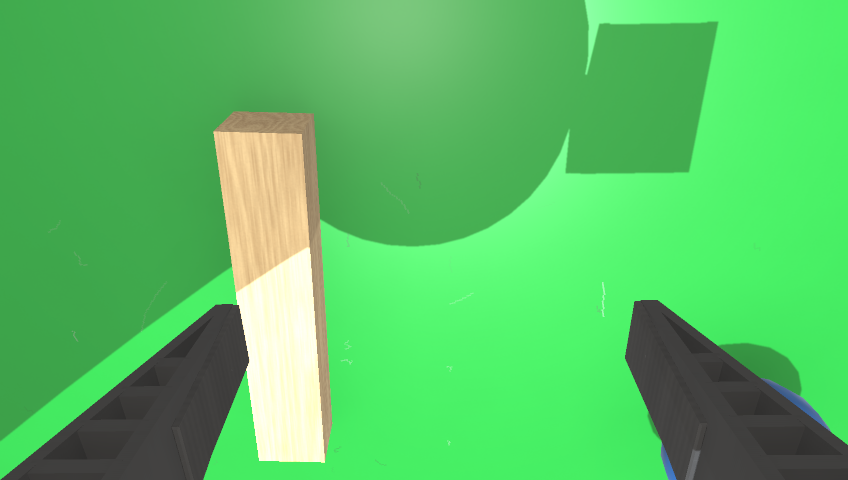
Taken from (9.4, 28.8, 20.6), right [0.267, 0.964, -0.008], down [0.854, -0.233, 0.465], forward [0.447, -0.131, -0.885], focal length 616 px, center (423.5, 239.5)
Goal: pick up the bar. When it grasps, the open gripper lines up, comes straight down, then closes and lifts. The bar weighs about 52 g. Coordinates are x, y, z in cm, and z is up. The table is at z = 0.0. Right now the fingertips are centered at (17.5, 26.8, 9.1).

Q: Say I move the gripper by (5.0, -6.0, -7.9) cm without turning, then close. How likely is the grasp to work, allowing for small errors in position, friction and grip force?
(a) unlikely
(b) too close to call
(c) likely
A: c

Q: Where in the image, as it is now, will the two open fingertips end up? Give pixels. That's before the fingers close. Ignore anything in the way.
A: (206, 346) and (430, 344)

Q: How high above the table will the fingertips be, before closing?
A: 1.2 cm

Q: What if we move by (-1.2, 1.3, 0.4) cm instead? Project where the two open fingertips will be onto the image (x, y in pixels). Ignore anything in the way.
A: (272, 288) and (688, 284)
